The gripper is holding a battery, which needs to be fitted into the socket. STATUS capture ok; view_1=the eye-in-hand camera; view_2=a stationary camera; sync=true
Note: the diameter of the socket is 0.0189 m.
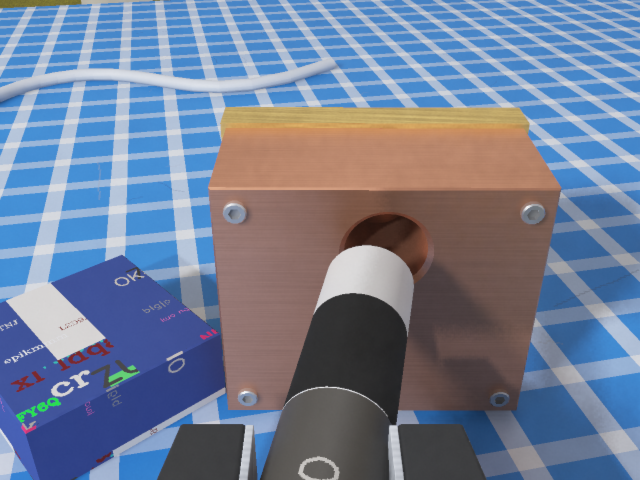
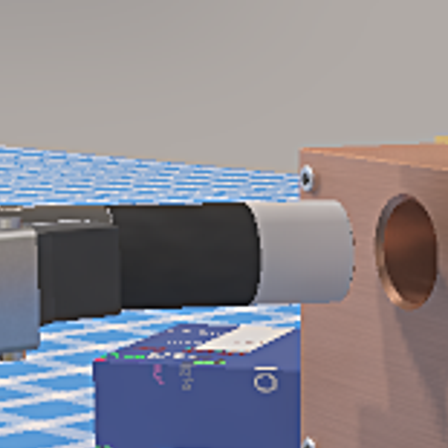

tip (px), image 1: [369, 282]
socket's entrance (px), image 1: [386, 253]
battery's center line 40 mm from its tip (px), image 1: [339, 418]
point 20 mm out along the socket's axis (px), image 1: [394, 307]
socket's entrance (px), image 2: [405, 252]
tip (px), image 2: [337, 251]
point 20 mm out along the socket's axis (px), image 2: [310, 259]
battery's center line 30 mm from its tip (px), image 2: [175, 256]
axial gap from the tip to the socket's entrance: 11.9 mm
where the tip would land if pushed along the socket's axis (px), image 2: [392, 247]
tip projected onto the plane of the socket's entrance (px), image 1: [366, 252]
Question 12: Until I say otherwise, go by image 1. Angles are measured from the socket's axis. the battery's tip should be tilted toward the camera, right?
yes
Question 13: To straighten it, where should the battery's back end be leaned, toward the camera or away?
It should be leaned away from the camera.
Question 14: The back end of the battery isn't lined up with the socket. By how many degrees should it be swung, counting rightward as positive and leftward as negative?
+10°
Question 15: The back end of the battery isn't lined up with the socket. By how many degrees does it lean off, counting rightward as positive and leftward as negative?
-10°
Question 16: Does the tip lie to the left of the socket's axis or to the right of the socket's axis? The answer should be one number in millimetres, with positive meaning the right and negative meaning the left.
-4.3
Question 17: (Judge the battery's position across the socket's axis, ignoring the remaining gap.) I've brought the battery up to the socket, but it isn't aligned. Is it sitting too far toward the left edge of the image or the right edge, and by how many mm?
The left edge, 4.3 mm
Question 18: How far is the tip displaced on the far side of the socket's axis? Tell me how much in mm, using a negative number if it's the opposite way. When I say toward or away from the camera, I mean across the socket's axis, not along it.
-1.0
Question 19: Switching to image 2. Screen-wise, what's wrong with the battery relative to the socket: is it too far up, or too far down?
It's too far up on the screen.
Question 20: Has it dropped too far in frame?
No
